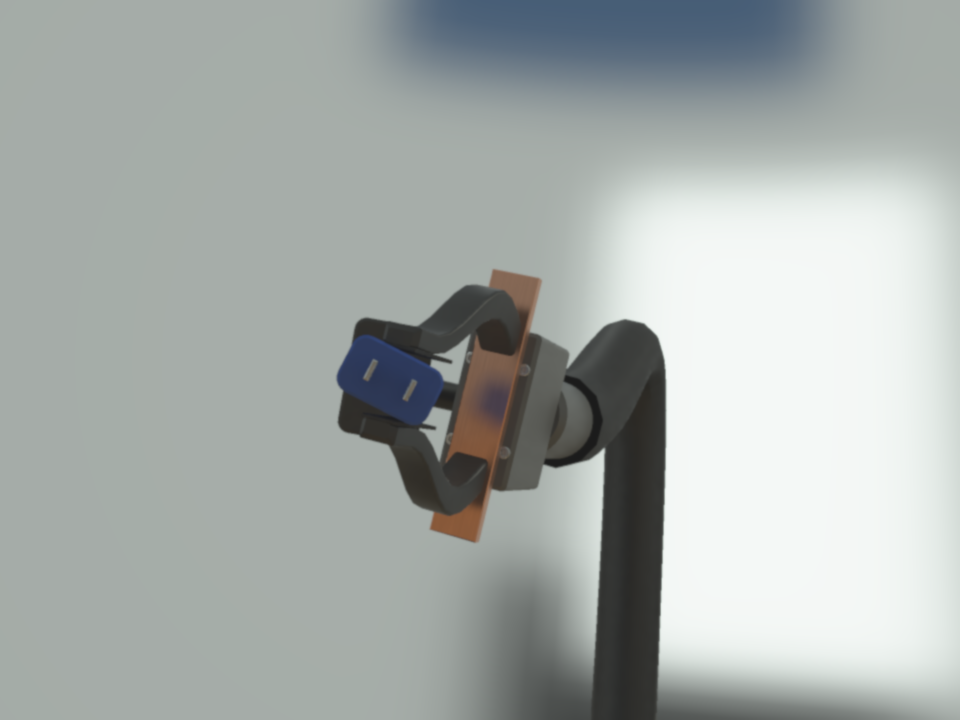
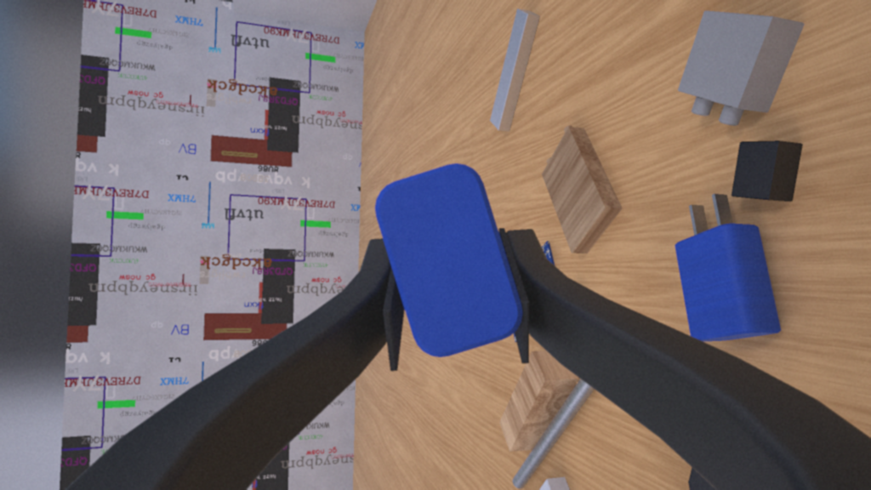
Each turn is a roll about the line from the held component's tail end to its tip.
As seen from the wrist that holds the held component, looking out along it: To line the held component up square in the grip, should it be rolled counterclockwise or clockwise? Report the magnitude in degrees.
Clockwise, 13.6°
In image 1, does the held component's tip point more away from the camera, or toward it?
Toward
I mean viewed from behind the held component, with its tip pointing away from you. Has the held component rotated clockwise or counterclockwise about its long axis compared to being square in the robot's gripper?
Counterclockwise
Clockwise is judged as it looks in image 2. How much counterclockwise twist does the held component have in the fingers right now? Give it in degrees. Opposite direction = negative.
+13.6
